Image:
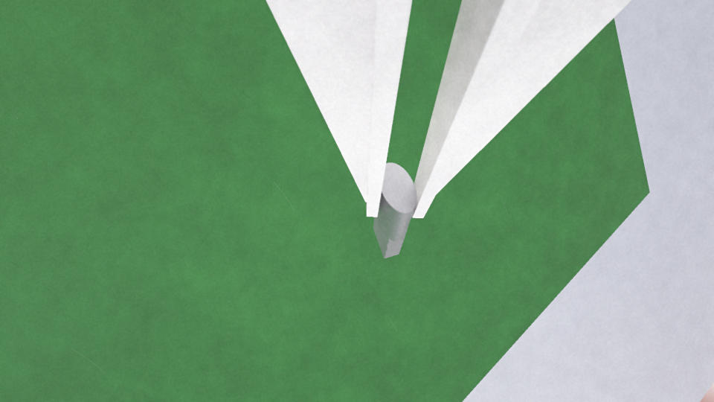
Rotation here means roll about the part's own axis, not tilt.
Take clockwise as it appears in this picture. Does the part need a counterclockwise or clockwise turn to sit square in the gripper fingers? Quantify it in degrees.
clockwise, 19°

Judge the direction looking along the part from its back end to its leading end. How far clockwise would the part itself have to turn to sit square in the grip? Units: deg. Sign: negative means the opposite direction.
19

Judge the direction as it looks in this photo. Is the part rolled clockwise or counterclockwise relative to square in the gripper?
counterclockwise

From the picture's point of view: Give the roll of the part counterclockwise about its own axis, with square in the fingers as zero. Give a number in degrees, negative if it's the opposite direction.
19
